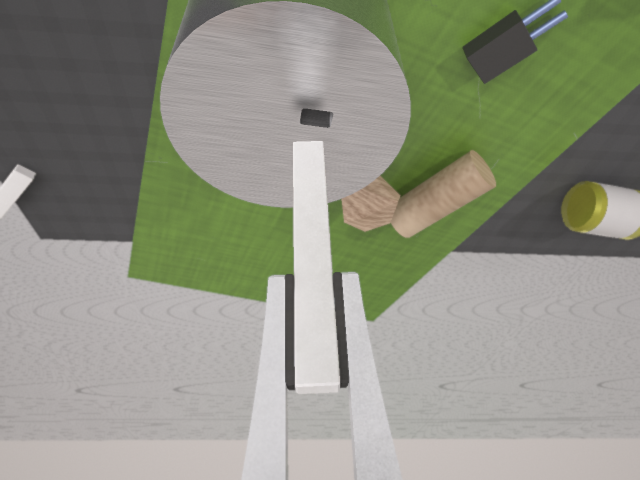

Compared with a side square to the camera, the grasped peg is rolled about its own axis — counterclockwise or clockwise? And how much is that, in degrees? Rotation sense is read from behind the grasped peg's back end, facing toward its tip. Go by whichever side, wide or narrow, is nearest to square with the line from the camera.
0 degrees
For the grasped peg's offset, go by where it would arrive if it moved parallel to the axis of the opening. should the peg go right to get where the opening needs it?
yes
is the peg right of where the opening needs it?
no
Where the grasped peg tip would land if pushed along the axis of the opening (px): (308, 124)
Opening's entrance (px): (316, 118)
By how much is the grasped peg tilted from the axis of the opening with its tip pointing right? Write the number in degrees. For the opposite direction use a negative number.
-1
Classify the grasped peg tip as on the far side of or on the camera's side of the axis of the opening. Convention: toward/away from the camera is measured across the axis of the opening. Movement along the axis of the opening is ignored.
Far side
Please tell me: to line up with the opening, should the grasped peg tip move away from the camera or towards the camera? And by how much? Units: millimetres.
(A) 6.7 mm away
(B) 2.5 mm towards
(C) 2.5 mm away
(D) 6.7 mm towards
B
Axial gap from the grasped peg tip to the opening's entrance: 11.3 mm
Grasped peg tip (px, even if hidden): (308, 147)
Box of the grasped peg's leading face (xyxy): [294, 141, 321, 153]
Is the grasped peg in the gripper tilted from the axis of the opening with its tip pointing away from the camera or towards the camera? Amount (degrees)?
0 degrees
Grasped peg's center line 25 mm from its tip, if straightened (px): (308, 206)
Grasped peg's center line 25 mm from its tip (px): (310, 206)
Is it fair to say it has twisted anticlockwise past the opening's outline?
Yes
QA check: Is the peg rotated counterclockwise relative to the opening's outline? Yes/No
Yes
